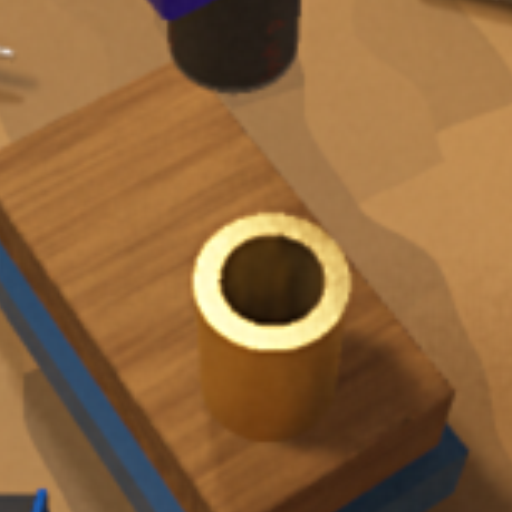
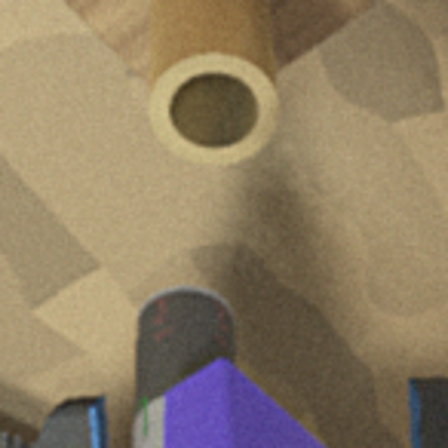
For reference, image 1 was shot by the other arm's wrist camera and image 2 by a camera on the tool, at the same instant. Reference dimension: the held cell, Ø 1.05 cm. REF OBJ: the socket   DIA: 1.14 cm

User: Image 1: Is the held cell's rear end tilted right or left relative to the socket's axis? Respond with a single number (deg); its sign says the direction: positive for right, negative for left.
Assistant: 0

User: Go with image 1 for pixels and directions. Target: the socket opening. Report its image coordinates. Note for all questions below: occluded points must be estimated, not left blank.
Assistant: x=272, y=280

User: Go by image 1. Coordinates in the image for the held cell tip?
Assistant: x=233, y=44

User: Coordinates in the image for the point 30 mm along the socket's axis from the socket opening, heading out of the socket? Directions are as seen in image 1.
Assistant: x=279, y=115

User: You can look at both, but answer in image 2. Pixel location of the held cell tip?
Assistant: x=185, y=321

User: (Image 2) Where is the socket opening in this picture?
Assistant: x=214, y=111

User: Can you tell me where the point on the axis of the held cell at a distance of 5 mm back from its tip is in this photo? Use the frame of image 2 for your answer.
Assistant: x=185, y=352

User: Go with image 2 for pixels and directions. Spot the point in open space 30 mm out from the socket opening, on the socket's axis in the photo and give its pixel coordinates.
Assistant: x=219, y=256

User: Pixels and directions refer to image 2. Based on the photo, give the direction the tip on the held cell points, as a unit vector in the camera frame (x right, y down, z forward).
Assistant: [-0.08, -0.67, 0.74]

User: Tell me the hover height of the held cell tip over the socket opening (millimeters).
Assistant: 40 mm

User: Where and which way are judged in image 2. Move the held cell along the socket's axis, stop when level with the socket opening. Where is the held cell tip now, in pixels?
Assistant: x=183, y=115

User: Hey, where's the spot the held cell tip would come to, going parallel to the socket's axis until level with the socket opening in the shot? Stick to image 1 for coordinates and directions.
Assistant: x=234, y=282

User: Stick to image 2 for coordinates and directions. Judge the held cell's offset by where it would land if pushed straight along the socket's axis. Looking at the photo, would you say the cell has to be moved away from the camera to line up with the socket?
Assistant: No
